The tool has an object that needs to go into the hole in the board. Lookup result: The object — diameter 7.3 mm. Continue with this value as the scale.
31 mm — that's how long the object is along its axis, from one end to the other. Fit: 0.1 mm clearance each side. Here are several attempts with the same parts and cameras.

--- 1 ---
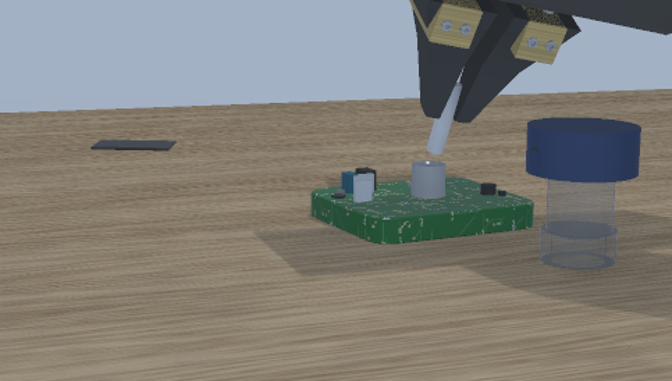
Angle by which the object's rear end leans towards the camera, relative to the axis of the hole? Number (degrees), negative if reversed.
+9

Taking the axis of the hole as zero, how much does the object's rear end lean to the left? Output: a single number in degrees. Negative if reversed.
-14

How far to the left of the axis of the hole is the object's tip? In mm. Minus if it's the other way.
-2.3
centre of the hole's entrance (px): (428, 163)
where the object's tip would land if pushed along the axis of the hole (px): (434, 163)

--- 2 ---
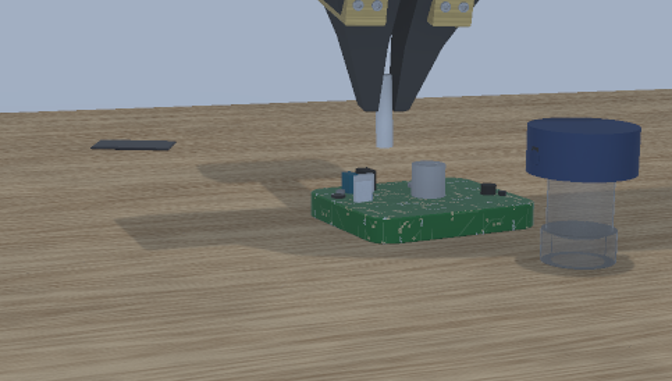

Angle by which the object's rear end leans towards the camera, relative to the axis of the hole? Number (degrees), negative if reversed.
+1

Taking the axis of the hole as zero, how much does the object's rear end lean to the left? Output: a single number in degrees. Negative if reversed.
+2

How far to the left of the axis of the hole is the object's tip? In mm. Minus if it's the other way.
+19.0
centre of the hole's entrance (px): (428, 163)
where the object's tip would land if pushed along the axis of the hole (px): (384, 158)

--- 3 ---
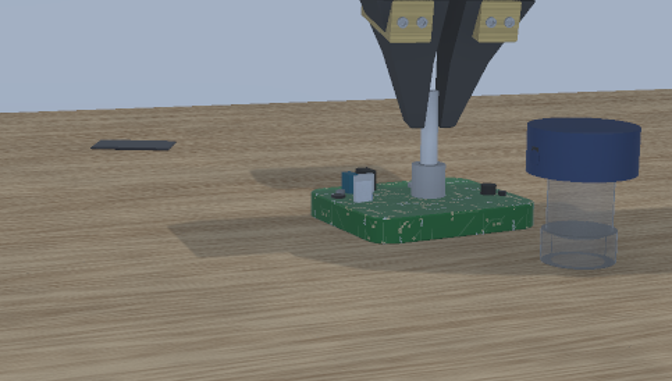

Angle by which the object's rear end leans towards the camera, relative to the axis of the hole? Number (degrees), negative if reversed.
0

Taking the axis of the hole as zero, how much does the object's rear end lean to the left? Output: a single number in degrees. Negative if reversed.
0

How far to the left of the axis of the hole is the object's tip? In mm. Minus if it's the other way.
0.0
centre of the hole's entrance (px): (428, 163)
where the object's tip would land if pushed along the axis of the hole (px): (428, 163)

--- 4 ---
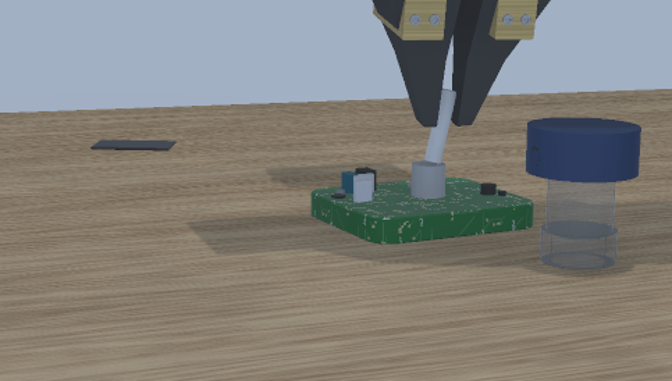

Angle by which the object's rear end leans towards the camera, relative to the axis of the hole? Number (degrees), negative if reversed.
-4

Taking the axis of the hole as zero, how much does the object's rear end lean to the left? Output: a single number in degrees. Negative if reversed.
-12

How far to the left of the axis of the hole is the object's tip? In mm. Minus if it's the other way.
-1.6
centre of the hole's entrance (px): (428, 163)
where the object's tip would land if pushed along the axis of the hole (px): (432, 163)
